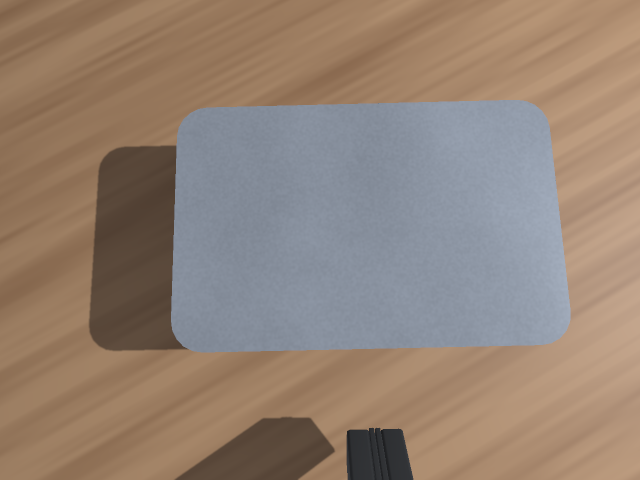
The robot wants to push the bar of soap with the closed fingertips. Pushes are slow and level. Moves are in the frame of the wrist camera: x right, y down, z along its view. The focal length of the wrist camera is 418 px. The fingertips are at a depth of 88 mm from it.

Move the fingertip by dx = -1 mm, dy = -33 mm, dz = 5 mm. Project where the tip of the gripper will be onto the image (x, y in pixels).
(367, 284)

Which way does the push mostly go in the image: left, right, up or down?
up

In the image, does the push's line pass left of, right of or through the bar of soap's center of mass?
Through it

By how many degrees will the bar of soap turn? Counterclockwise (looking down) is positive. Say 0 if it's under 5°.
0
